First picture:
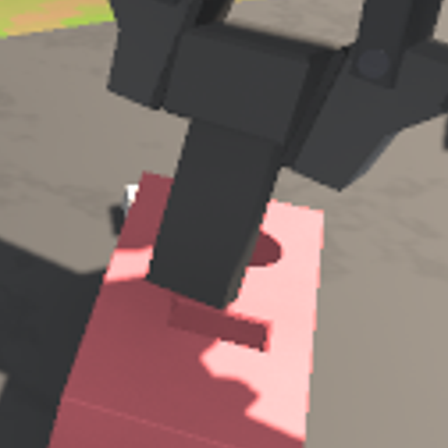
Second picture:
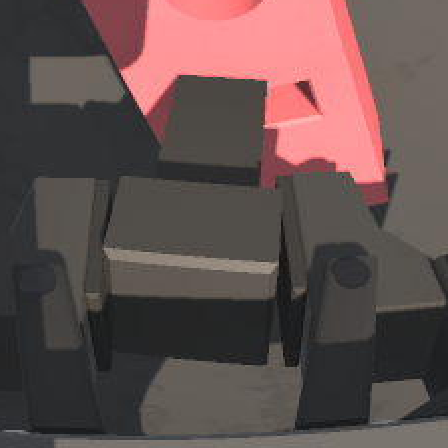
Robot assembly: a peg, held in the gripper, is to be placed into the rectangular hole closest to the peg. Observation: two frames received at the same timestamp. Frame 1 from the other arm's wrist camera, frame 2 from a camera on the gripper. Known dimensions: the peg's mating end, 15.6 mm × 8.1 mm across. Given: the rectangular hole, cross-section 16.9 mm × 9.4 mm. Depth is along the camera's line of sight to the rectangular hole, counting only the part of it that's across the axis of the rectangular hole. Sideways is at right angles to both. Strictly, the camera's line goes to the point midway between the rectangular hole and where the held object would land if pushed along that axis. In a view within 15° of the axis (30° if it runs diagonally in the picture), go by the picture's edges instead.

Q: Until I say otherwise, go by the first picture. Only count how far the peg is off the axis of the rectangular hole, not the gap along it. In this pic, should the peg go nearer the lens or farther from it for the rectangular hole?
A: Nearer

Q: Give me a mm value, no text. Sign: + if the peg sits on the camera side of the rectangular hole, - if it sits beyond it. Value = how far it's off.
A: -7

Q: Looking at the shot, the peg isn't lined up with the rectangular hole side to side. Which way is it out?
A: Left

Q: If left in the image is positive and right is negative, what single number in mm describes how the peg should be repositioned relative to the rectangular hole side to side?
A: -7 mm

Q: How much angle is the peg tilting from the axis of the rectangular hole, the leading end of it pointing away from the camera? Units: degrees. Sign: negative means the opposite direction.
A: -10

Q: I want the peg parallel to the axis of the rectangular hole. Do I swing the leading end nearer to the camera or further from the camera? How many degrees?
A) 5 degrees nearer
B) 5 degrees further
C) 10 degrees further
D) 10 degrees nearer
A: C

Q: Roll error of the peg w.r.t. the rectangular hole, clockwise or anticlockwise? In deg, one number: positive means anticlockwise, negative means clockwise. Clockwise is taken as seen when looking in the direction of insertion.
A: -19

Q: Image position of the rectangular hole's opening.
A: (219, 323)

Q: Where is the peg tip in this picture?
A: (190, 290)

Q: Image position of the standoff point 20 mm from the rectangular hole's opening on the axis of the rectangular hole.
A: (250, 234)

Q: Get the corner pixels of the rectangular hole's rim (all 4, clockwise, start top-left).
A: (177, 298), (269, 323), (265, 350), (170, 324)

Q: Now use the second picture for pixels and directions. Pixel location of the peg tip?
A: (221, 96)

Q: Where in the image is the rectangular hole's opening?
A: (268, 109)

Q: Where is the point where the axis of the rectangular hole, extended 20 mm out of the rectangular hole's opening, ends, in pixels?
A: (269, 196)

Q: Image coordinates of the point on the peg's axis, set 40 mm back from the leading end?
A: (196, 262)

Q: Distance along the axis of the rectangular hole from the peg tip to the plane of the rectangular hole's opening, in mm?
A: 1 mm

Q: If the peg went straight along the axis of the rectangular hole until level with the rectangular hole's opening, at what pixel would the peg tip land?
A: (222, 90)

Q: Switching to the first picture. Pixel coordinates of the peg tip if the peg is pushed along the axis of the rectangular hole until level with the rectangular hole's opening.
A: (188, 295)
